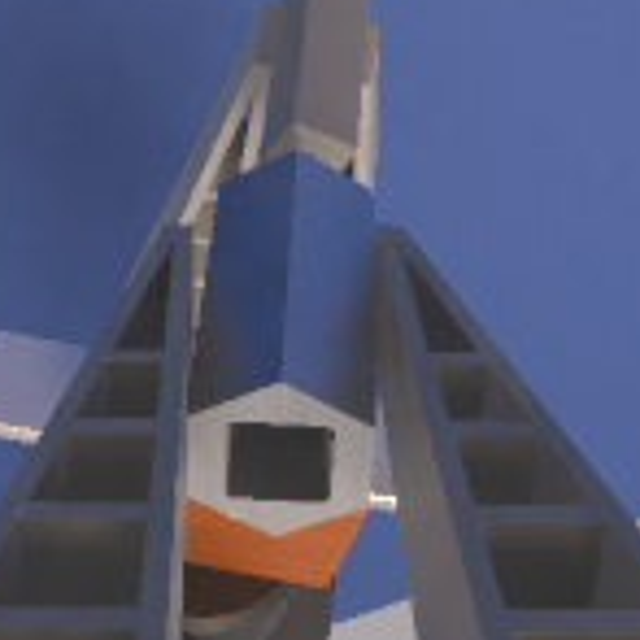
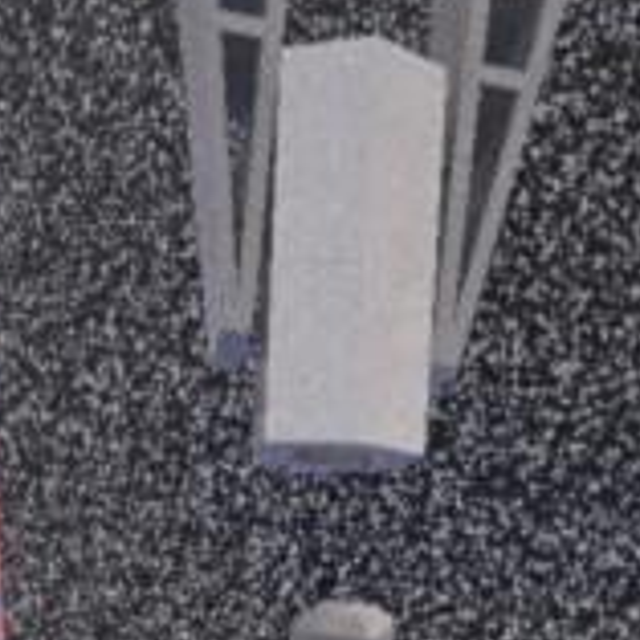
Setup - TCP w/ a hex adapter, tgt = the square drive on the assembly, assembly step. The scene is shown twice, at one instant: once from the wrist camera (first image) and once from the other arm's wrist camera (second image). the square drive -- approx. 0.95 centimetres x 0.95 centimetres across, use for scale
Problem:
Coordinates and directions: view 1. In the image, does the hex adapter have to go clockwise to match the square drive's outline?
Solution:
Yes.
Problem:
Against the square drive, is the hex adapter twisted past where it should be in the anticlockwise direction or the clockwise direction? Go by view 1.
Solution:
anticlockwise
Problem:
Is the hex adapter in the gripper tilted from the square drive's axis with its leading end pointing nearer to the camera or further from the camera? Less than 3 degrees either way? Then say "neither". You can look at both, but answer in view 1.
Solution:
further
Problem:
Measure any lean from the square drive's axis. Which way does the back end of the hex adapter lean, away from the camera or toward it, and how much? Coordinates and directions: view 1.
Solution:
Toward the camera, 15 degrees.
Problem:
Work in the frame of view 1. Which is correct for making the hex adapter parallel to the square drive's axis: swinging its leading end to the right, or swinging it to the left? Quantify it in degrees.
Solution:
1 degree right
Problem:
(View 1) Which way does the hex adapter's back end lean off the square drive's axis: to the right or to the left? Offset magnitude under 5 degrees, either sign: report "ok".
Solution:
ok
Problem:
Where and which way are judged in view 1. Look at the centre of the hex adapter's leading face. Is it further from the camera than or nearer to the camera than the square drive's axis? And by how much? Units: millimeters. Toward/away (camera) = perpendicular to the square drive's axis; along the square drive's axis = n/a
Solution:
7.3 mm nearer
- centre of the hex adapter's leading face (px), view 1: (294,221)
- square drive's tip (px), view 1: (307,168)
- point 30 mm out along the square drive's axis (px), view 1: (286,368)
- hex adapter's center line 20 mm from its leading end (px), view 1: (286,334)
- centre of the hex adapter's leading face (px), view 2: (335,458)
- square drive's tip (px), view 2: (343,608)
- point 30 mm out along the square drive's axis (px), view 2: (364,308)
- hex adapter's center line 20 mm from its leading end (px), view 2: (345,265)
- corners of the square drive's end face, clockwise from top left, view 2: (298,611), (319,597), (387,605), (369,620)
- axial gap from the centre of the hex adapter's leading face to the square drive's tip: 14.7 mm
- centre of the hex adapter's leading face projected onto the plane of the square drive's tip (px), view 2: (327,593)
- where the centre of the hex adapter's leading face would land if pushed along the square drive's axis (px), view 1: (304,127)
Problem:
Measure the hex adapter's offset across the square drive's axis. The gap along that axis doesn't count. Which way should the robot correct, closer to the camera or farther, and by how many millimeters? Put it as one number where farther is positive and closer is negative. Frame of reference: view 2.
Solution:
-7.1 mm
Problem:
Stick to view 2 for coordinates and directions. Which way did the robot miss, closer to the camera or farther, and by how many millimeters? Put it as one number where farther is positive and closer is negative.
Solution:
+7.1 mm
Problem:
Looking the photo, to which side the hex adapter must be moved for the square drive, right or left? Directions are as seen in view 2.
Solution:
Right
